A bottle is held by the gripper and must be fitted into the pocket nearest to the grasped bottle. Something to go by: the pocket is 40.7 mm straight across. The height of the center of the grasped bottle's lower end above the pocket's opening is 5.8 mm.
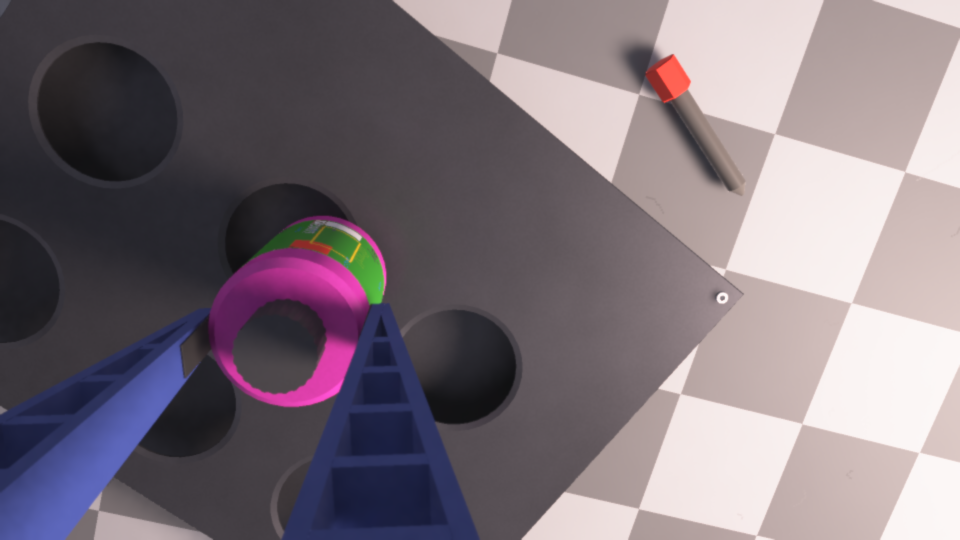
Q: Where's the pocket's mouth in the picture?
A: (290, 248)
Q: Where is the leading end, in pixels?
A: (325, 274)
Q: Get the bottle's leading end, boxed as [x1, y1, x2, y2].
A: [271, 221, 379, 325]
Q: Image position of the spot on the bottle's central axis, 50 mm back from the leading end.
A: (293, 326)
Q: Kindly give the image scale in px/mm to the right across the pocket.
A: 3.2
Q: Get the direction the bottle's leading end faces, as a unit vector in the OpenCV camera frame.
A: [-0.05, -0.25, 0.97]
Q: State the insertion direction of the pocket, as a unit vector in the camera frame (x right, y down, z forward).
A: [-0.05, -0.25, 0.97]
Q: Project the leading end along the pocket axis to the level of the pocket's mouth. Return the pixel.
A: (328, 269)
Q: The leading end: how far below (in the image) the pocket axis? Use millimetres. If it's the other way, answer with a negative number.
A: +7.0
